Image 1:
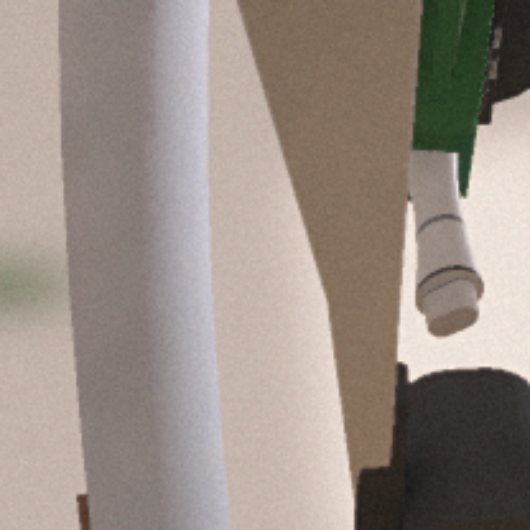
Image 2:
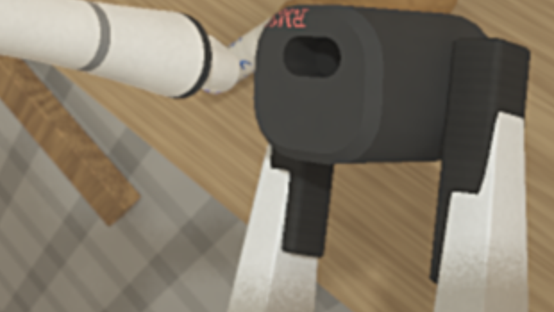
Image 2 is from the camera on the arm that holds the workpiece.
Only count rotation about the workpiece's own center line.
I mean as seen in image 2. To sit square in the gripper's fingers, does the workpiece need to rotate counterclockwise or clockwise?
counterclockwise
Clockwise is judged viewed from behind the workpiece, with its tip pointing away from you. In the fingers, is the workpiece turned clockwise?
yes
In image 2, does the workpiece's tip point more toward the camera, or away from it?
away
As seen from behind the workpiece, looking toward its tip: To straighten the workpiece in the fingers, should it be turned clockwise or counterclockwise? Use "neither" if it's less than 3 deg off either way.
counterclockwise
